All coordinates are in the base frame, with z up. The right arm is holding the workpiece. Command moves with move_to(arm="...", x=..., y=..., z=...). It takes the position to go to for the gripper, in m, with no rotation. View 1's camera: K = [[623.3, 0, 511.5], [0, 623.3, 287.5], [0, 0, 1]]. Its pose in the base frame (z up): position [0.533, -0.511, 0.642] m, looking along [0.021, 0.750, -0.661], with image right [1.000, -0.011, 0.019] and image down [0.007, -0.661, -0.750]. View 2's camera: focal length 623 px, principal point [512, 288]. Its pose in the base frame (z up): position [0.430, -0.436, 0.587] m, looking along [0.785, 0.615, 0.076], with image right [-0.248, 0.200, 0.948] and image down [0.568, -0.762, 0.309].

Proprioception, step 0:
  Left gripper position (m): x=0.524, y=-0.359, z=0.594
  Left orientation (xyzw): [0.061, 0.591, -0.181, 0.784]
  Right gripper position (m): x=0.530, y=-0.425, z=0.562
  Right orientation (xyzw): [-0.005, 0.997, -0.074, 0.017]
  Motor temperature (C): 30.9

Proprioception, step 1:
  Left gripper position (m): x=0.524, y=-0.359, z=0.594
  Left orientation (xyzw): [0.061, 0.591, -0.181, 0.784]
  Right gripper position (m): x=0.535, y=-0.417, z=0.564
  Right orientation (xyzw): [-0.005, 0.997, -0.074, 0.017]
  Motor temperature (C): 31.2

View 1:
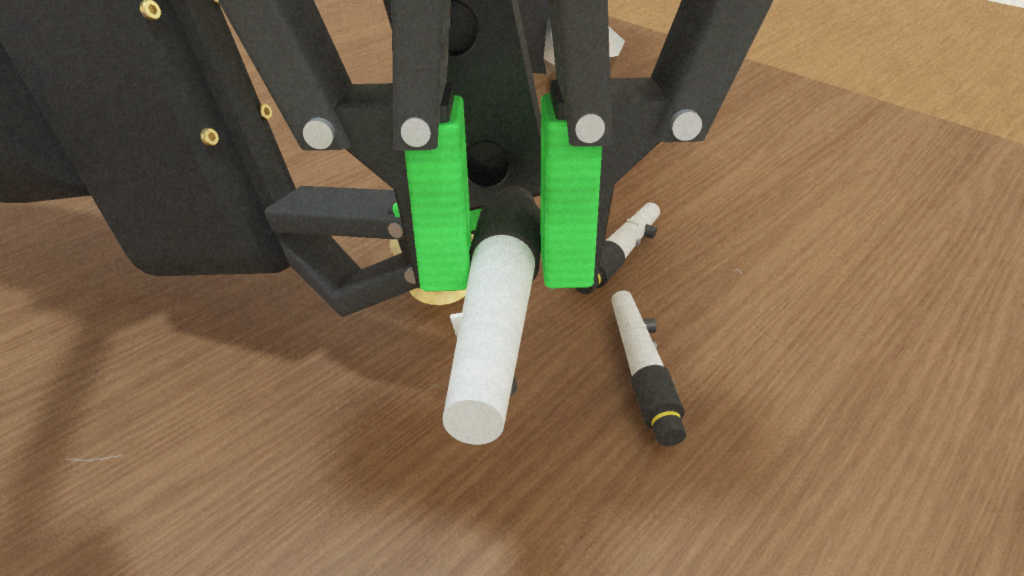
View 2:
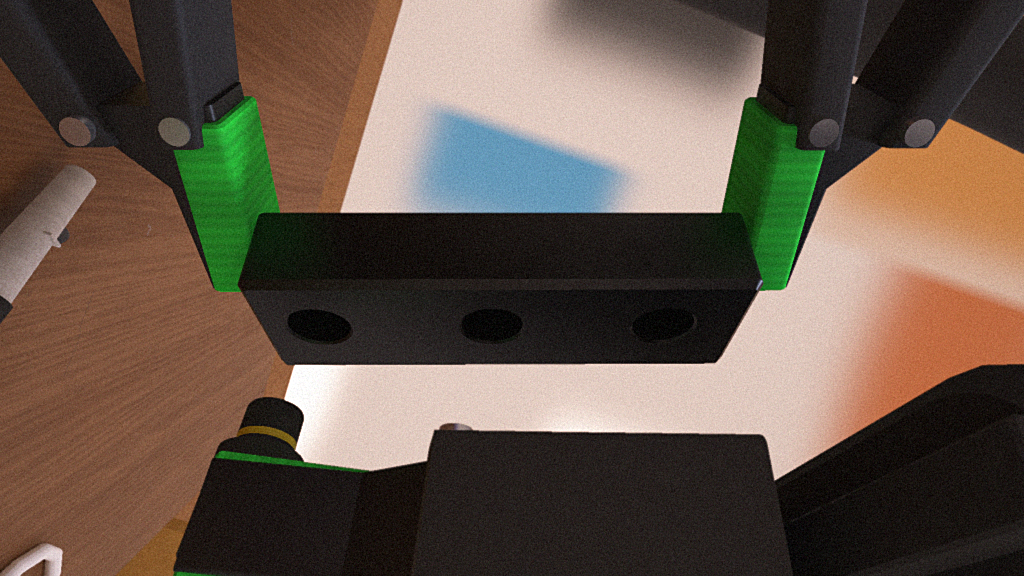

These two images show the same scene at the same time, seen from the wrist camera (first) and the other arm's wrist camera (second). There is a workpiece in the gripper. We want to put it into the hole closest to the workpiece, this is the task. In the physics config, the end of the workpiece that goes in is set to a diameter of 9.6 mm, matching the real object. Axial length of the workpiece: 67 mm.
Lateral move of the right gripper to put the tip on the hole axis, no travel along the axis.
move_to(arm="right", x=0.528, y=-0.416, z=0.569)
